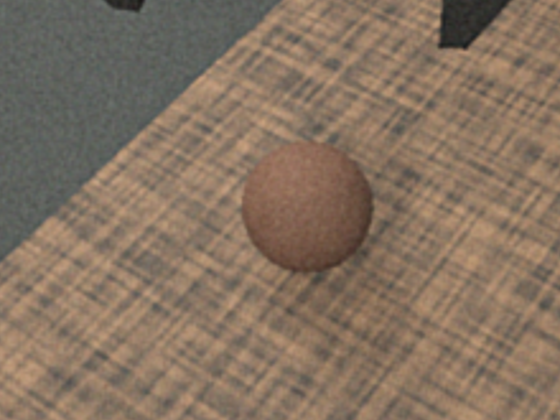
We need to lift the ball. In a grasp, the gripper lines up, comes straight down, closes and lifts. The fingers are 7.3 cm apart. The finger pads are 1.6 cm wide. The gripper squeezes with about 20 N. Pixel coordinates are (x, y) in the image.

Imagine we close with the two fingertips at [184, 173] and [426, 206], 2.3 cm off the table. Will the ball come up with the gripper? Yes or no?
Yes
